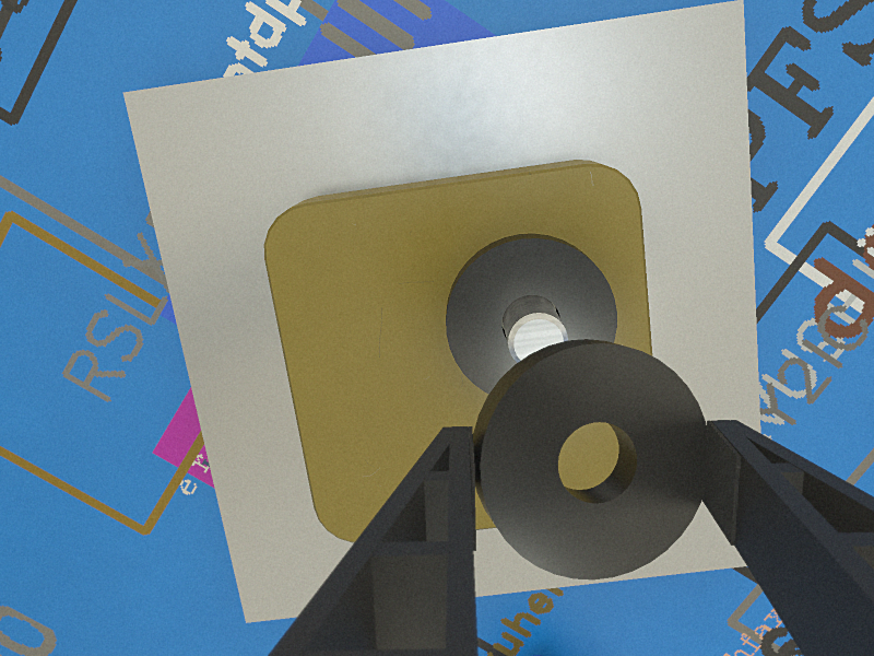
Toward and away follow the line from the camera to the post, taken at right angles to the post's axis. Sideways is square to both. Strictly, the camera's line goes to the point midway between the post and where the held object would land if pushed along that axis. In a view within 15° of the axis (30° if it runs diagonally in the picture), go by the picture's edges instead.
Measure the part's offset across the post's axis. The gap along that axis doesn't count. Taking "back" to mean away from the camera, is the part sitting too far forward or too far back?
too far back
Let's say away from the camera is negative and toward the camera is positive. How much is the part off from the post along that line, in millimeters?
-11.6 mm
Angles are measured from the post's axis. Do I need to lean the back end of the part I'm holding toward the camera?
No.
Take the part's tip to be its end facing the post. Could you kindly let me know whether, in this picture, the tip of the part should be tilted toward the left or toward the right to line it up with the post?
The tip should be tilted toward the right.
